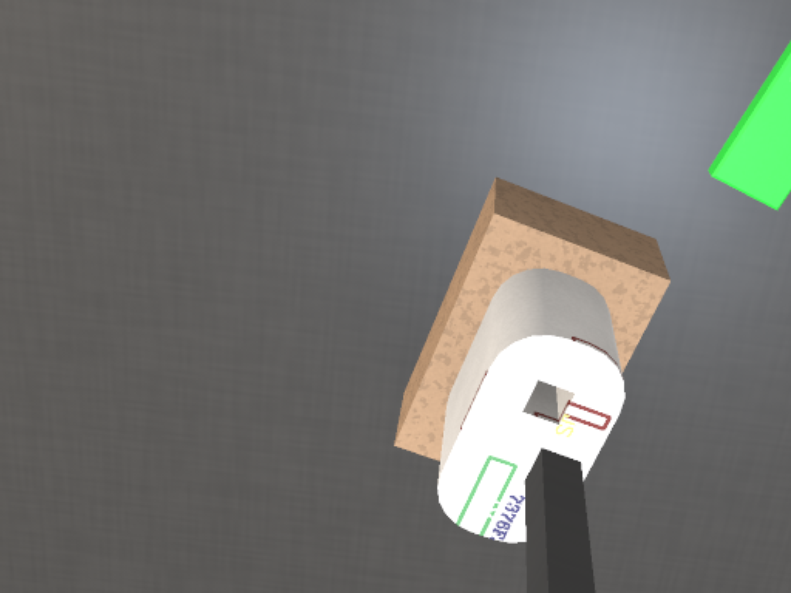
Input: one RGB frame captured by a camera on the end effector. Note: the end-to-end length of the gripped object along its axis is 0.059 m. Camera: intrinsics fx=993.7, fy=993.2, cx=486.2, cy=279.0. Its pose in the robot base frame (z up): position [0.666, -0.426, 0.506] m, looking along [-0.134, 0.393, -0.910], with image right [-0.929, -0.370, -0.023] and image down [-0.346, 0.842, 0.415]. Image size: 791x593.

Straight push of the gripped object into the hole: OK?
Yes. It's lined up and straight, so slide it straight in.
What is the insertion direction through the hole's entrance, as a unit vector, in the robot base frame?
[0.00, 0.00, -1.00]
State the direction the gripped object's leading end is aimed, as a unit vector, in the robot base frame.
[0.00, 0.01, -1.00]
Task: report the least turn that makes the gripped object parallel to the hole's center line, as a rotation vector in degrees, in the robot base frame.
[0, 0, 0]
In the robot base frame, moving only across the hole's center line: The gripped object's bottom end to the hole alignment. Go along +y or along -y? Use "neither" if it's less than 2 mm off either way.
neither
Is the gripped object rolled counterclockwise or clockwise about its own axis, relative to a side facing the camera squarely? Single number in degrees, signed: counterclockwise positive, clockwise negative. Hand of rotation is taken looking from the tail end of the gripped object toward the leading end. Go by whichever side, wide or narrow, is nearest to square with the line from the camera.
-27
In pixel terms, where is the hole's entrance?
(548, 402)
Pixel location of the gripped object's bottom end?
(552, 470)
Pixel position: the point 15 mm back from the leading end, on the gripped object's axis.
(556, 527)
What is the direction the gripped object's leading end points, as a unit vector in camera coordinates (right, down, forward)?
[0.02, -0.41, 0.91]
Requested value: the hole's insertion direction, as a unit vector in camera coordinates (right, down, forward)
[0.02, -0.41, 0.91]
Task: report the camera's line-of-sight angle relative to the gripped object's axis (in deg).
35
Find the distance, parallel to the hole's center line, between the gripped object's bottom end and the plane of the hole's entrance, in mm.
21.3 mm
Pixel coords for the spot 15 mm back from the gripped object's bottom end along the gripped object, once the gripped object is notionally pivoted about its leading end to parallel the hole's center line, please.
(556, 528)
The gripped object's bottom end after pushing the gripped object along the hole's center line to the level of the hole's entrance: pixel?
(548, 402)
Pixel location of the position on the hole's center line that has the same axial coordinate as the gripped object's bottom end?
(553, 470)
